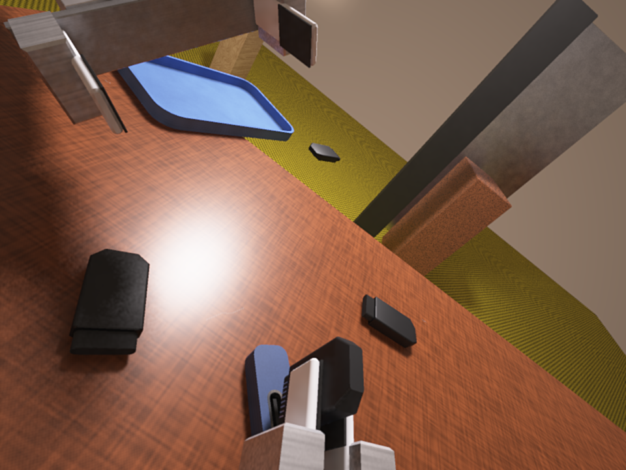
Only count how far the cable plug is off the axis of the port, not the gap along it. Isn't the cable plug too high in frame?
Yes

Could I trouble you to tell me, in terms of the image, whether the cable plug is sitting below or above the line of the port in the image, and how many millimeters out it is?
Above, 4 mm

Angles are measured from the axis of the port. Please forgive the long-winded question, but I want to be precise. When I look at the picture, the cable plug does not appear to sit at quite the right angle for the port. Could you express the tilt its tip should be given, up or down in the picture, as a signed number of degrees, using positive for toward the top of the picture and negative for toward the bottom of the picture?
-5°

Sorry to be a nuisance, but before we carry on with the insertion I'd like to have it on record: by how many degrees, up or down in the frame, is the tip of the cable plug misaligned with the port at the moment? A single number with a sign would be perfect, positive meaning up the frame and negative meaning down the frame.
+5°

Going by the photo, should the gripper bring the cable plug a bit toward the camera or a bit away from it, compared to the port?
A bit toward the camera, 2 mm.

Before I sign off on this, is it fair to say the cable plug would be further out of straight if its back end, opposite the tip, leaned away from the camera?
No

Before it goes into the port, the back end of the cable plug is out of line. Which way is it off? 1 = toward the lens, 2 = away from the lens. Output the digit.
1

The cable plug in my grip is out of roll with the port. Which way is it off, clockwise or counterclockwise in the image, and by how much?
Clockwise, by 16°.

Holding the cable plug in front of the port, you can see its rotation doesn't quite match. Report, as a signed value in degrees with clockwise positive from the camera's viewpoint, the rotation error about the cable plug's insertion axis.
+16 degrees
